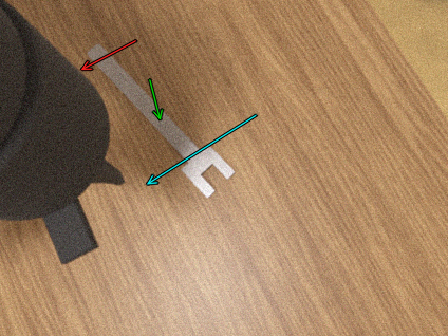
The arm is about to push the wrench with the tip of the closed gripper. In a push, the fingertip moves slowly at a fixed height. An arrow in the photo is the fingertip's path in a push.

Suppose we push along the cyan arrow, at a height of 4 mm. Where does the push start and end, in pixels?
From [255, 115] to [147, 183]

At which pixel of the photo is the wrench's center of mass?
[161, 121]

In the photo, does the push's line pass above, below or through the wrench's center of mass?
Below it

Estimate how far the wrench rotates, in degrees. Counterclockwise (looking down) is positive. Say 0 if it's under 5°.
-36
